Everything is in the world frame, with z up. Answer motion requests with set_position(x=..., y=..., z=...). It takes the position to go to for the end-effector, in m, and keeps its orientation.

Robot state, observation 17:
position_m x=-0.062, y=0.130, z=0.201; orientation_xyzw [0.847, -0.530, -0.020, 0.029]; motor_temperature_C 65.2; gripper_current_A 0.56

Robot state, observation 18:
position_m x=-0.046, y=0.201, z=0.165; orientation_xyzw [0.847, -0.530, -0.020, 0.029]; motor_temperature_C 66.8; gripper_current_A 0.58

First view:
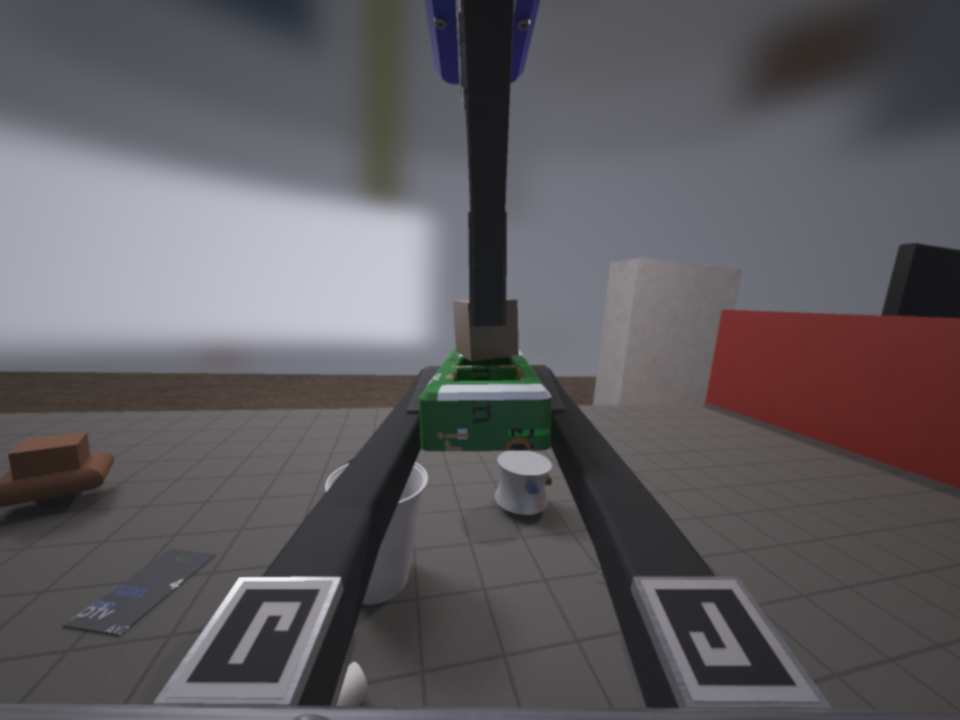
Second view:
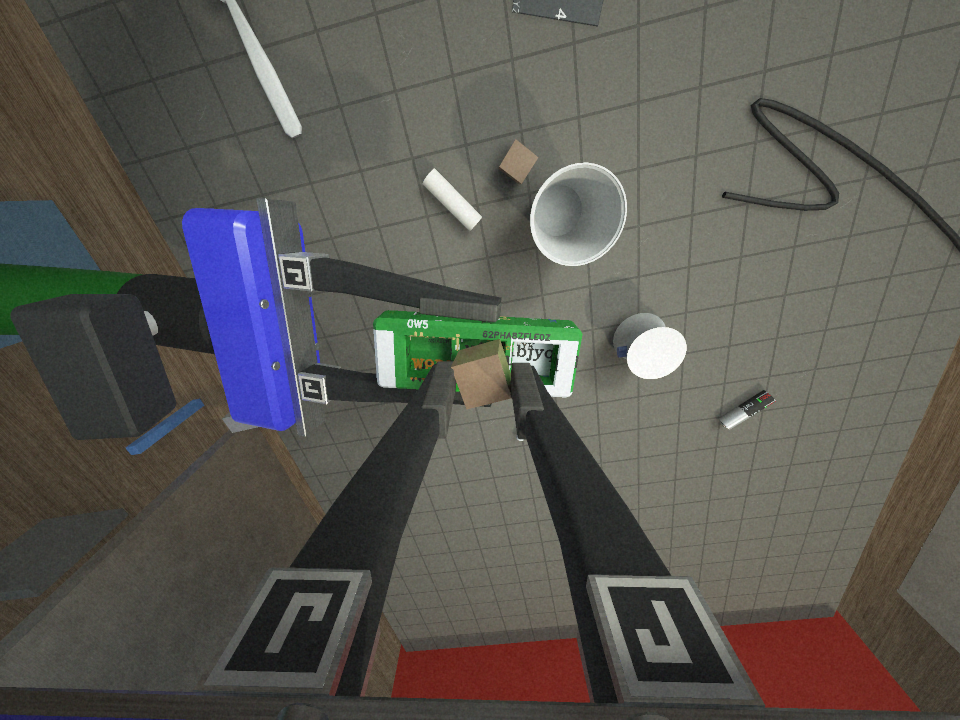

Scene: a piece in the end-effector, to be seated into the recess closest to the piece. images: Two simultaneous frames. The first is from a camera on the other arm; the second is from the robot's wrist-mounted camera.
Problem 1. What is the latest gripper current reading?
0.58 A

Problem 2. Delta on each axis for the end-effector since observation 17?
x=0.016, y=0.071, z=-0.036

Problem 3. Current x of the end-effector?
-0.046

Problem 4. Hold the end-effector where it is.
set_position(x=-0.046, y=0.201, z=0.165)
